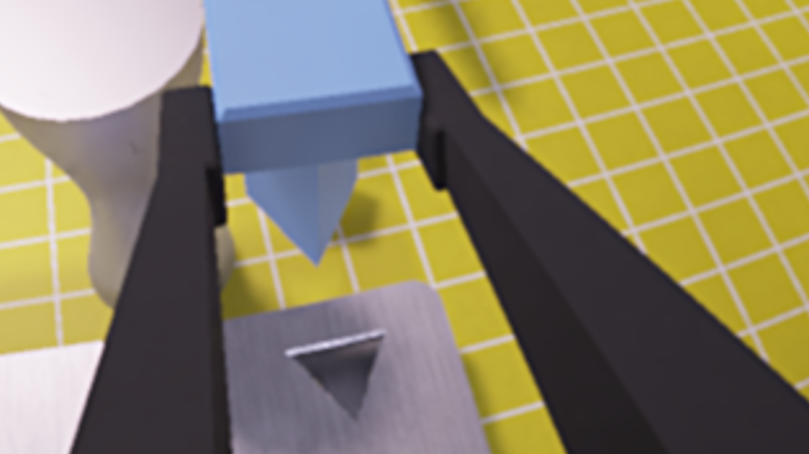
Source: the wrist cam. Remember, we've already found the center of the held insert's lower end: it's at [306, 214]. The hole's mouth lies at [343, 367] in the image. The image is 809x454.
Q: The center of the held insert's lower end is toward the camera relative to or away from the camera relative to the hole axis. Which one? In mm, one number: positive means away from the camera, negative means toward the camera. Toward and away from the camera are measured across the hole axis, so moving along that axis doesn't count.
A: 1.1
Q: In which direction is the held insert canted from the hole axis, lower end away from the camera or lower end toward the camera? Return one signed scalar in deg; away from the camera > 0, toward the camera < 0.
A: -4
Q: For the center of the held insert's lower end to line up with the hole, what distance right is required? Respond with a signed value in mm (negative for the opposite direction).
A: 5.3
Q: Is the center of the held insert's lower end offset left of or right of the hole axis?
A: left
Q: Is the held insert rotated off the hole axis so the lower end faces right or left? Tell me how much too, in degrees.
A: left, 2 degrees
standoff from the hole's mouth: 59.2 mm
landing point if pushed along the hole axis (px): [316, 364]
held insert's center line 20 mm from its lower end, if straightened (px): [301, 134]
